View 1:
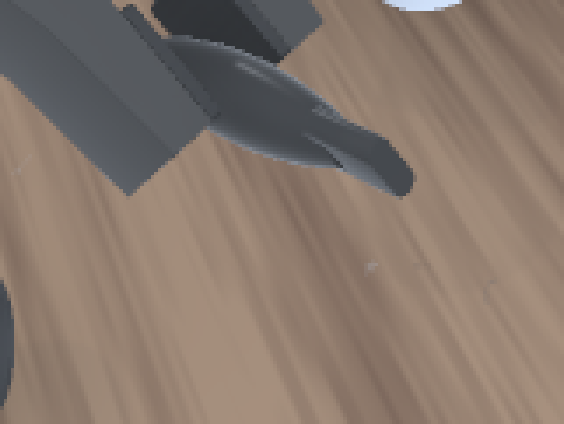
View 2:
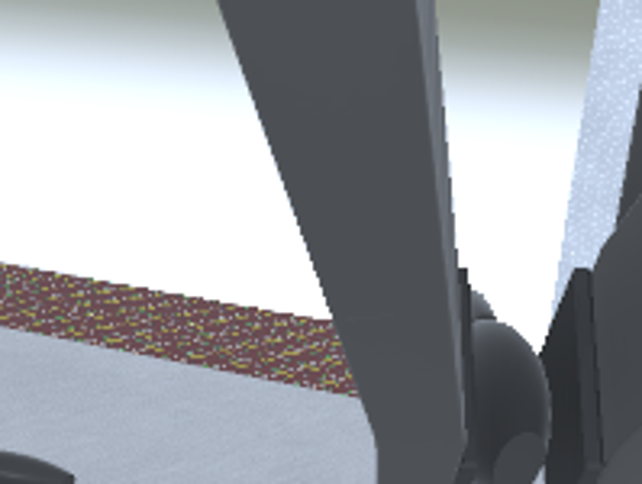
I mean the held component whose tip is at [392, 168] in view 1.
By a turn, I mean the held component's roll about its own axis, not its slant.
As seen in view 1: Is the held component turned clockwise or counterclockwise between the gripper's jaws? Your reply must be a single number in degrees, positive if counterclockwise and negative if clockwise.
+19

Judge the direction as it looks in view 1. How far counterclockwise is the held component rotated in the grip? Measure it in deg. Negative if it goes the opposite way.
+19
